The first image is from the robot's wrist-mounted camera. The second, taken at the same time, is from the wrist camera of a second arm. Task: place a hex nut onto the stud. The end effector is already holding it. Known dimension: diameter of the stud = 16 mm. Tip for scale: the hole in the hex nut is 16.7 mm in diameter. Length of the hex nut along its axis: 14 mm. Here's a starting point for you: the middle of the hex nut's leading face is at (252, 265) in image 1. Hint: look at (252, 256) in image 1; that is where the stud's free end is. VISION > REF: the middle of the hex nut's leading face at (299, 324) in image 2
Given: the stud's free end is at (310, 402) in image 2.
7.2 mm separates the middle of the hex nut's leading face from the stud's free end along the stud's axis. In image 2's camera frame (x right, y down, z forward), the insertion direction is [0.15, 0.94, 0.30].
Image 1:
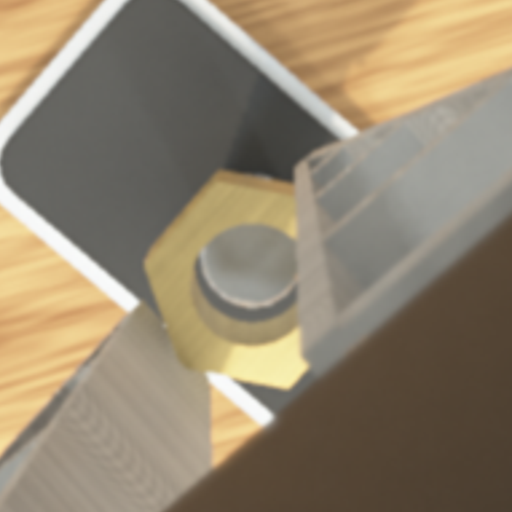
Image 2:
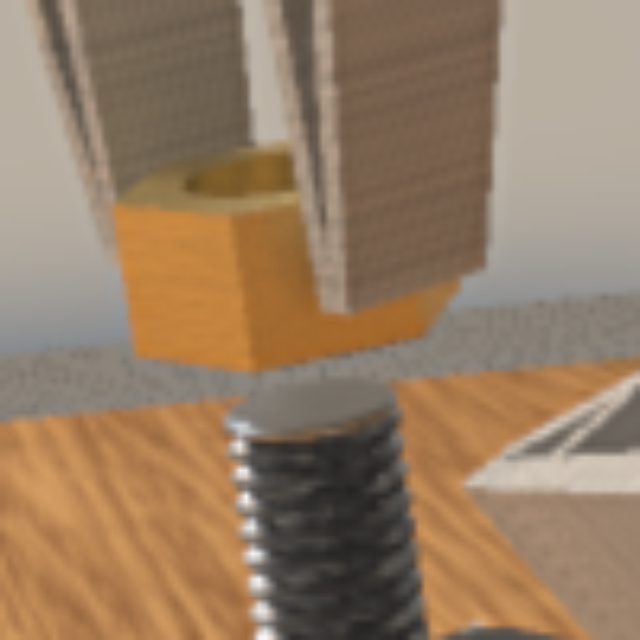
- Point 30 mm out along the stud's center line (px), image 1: (252, 301)
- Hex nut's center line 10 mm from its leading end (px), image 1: (252, 279)
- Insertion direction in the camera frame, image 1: [-0.01, -0.06, 1.00]
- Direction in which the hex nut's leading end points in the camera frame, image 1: [-0.01, -0.05, 1.00]
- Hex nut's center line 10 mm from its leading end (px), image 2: (283, 212)
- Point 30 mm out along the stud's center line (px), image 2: (262, 66)
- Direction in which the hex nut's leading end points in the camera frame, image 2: [0.15, 0.94, 0.30]
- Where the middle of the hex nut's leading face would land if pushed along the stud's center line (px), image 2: (310, 402)
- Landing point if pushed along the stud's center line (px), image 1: (252, 256)
